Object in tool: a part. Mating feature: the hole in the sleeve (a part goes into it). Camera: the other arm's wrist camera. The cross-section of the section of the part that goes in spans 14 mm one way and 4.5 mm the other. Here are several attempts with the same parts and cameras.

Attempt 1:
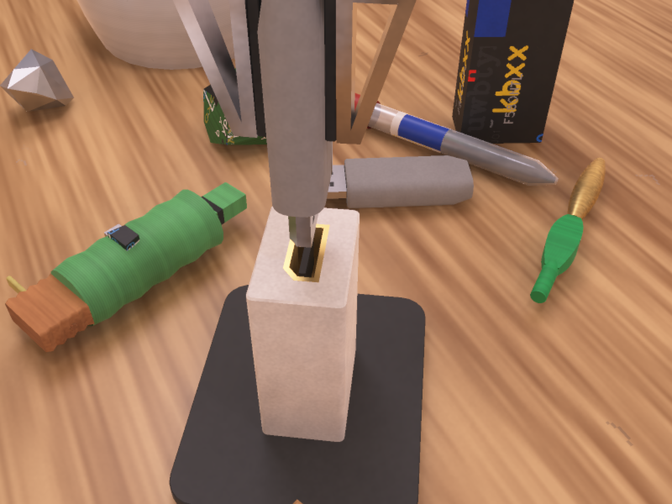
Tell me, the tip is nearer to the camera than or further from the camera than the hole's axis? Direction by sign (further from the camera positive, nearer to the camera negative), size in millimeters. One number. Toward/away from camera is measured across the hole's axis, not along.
0.0
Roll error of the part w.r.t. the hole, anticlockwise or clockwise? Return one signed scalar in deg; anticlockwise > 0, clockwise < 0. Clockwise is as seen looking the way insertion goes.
0
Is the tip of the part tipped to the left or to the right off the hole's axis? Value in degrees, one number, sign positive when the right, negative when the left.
0
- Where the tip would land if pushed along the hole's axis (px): (306, 251)

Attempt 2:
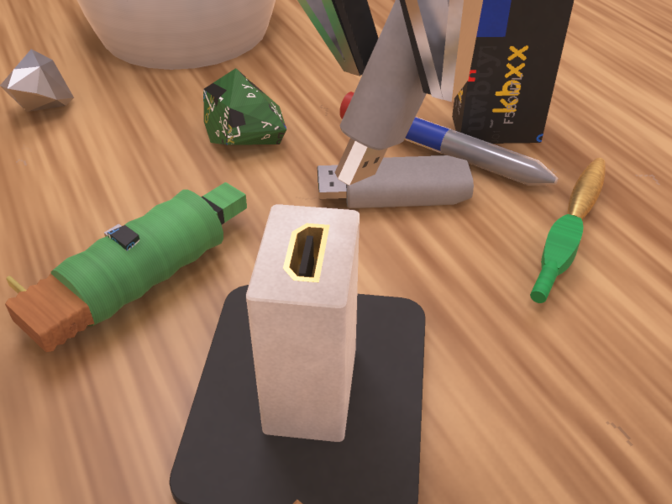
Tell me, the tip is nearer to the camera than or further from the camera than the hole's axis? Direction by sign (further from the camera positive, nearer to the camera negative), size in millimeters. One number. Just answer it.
10.7
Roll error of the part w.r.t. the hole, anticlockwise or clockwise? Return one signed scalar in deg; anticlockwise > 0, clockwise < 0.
-23
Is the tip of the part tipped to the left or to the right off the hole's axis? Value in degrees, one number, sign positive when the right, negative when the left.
-23
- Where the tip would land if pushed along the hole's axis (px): (352, 216)

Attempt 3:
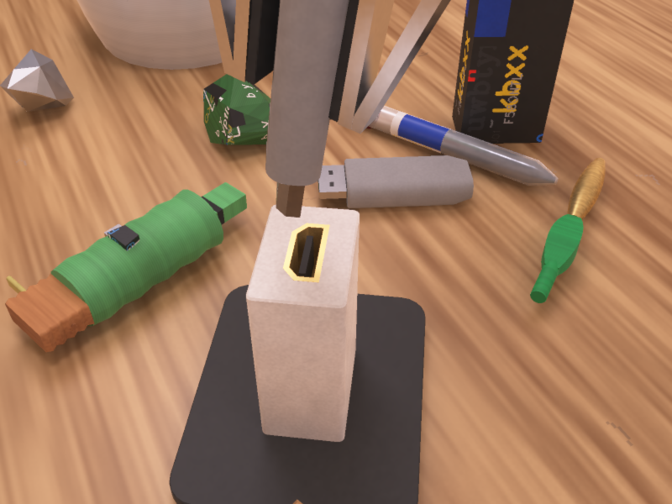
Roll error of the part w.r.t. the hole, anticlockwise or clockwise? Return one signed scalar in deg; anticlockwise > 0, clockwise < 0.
9
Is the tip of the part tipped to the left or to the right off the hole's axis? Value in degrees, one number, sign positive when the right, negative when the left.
-8
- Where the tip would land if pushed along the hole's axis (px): (291, 251)

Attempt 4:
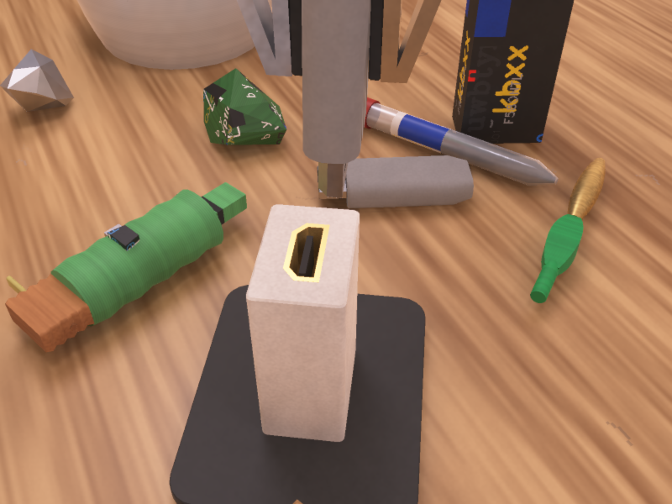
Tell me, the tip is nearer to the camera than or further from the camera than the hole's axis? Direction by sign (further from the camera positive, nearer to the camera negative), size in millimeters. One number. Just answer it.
-0.7
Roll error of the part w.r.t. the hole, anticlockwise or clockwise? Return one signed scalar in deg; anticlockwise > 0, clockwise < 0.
0
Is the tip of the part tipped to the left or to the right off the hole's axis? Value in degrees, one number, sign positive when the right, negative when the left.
-1
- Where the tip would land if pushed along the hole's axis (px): (334, 253)

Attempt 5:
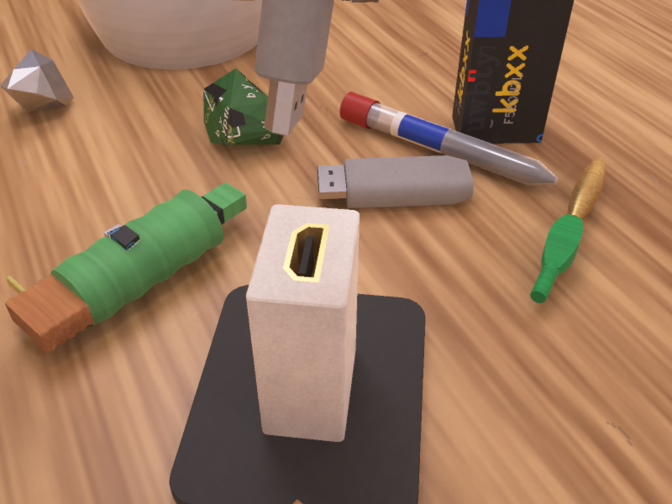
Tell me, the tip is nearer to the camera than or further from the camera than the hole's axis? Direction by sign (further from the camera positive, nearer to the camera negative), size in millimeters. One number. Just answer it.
-0.3
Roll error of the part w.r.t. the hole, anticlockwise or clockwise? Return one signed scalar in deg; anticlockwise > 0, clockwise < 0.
-2
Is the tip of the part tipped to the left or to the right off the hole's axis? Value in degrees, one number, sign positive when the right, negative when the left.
-10
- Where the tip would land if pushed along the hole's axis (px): (290, 252)

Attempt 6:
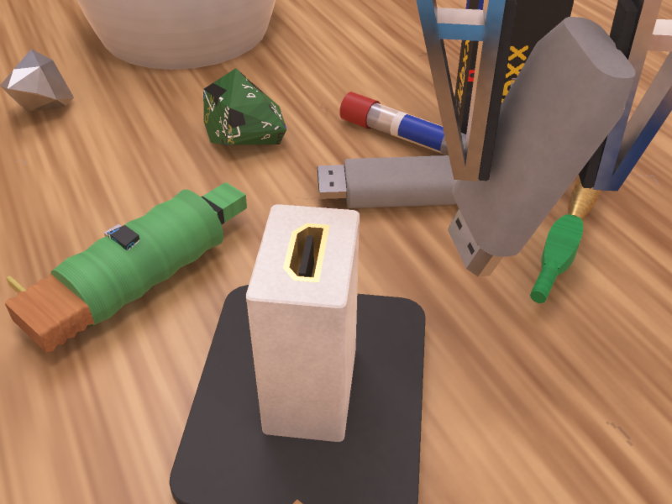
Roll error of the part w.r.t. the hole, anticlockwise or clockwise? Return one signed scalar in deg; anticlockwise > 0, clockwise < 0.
25
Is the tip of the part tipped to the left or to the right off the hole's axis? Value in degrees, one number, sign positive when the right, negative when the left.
-17
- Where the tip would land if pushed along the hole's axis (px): (464, 256)

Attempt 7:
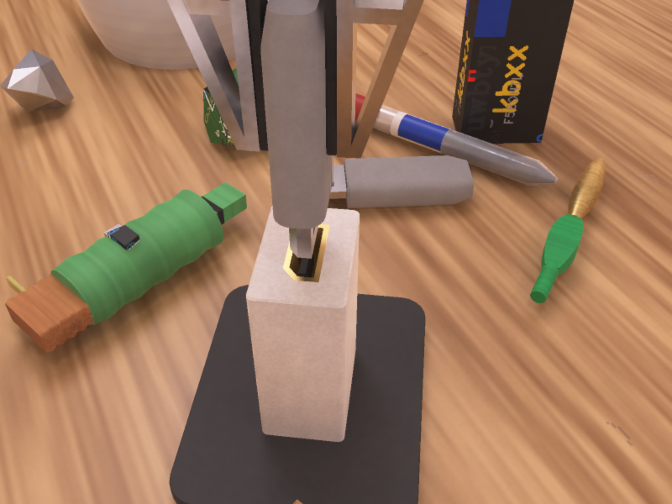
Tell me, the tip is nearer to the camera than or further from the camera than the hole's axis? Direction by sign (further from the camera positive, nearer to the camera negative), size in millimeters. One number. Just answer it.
0.0
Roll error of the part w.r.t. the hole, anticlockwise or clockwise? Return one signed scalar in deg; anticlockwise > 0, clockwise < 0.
0
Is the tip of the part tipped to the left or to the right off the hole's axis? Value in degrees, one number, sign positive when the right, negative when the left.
0
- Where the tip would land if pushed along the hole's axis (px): (306, 251)

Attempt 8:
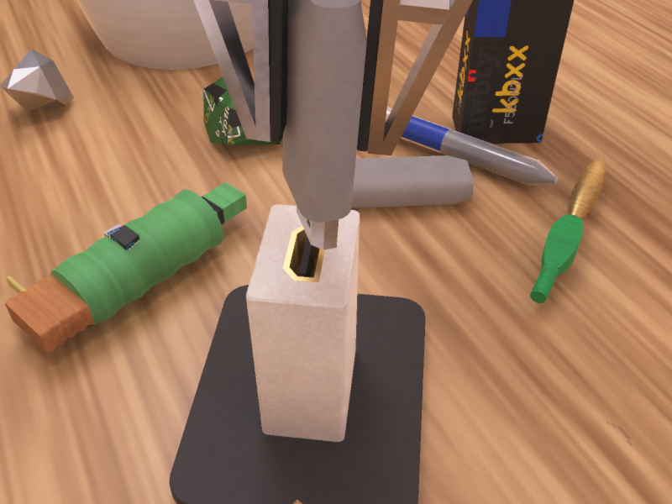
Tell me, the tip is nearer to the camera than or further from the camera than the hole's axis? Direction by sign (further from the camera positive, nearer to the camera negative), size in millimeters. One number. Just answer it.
0.4
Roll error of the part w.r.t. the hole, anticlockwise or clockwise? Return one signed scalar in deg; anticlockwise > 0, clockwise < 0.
25
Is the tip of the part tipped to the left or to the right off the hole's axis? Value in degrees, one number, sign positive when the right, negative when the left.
-3
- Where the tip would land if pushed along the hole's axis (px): (315, 249)
